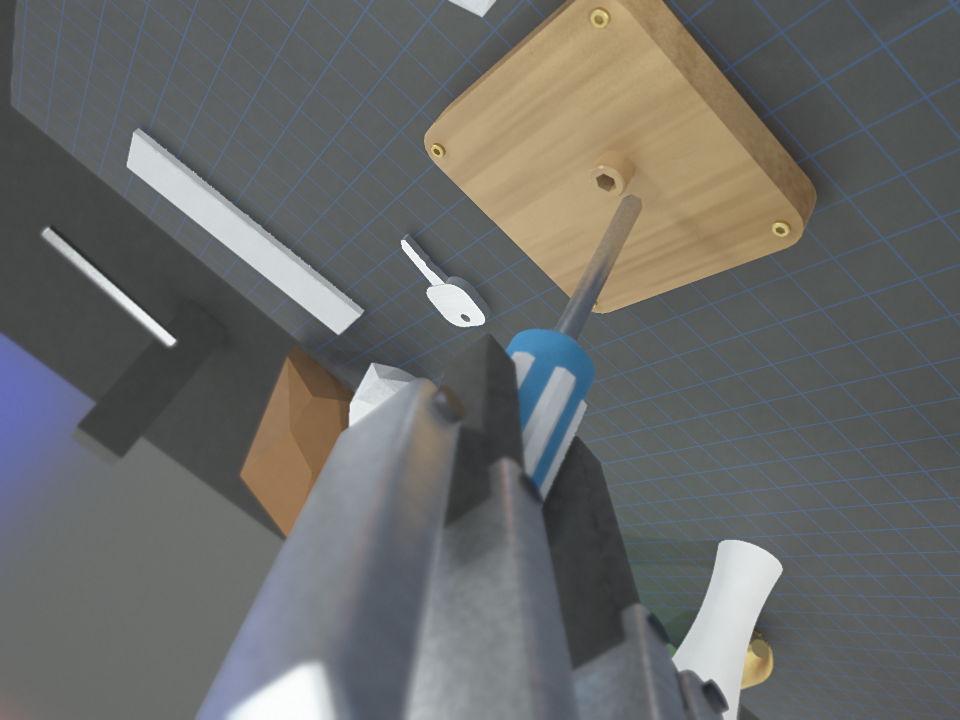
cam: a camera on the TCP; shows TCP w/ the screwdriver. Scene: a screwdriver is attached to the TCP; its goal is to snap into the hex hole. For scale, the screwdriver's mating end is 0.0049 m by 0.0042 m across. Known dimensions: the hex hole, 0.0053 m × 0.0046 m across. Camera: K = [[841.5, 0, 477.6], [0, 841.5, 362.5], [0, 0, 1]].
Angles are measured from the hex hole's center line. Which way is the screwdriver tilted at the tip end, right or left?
Left

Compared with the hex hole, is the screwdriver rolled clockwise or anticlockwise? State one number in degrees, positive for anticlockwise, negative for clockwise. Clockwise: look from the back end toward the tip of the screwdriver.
-4.3

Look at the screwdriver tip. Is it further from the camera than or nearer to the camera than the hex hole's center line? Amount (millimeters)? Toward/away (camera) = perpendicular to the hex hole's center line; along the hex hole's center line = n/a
further, 0.4 mm

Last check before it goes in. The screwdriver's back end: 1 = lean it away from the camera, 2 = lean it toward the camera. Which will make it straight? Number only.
1

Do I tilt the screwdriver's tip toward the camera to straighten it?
Yes.
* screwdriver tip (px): (633, 202)
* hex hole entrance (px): (606, 182)
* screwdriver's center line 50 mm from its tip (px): (553, 359)
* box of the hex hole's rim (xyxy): [596, 174, 616, 191]
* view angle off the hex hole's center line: 47.2°
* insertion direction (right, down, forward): [0.48, -0.74, 0.47]
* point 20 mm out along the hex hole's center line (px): (568, 242)
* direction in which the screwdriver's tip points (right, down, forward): [0.41, -0.71, 0.57]
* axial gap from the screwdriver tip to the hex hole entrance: 0.4 mm
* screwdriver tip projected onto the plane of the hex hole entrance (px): (633, 201)
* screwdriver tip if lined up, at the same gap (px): (605, 184)
